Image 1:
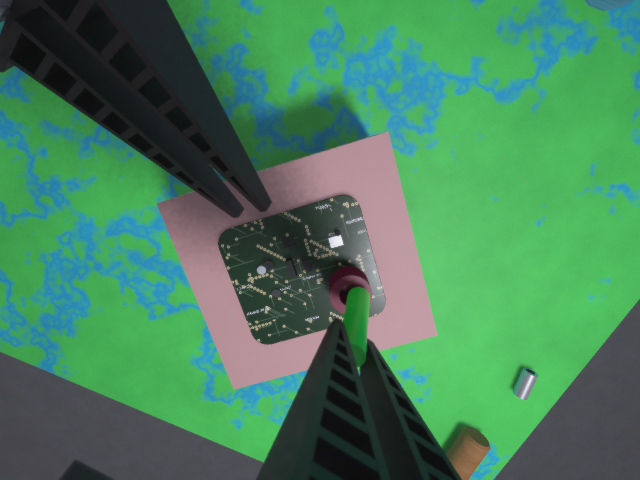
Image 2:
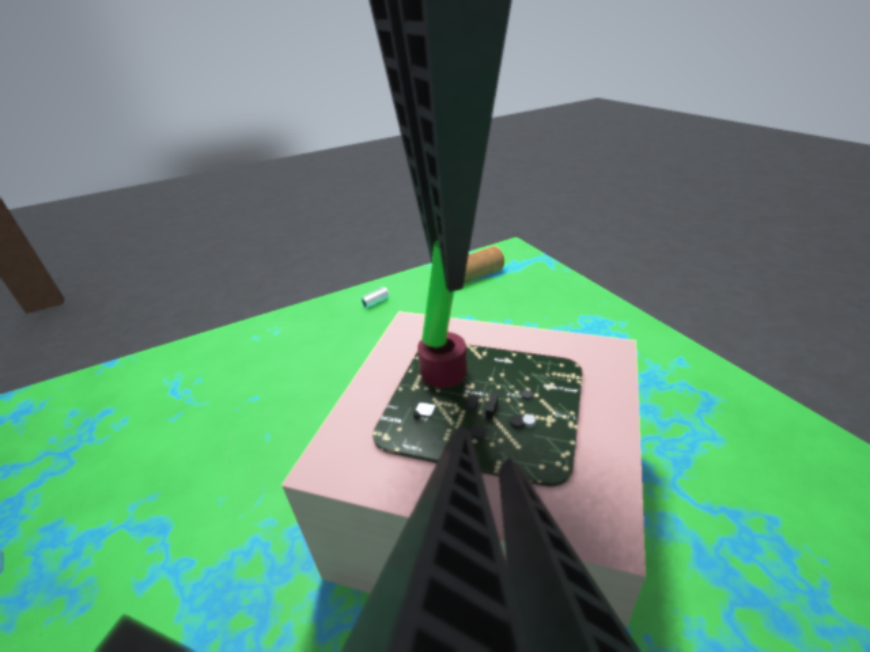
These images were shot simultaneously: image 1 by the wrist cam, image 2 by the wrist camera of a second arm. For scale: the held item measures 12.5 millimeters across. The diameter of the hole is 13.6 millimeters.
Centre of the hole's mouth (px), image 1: [351, 295]
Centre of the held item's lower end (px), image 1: [358, 297]
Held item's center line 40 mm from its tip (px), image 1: [353, 340]
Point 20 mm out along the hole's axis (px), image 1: [354, 311]
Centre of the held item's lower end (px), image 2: [433, 339]
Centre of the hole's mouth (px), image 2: [441, 345]
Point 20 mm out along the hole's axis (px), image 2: [438, 312]
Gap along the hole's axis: 3.0 mm
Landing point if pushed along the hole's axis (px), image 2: [434, 343]
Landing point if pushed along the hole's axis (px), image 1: [358, 294]
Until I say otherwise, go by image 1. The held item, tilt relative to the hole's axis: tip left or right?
Right
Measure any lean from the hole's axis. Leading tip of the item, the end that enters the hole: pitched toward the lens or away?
Toward the lens
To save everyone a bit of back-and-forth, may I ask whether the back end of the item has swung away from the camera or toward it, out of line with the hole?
Away
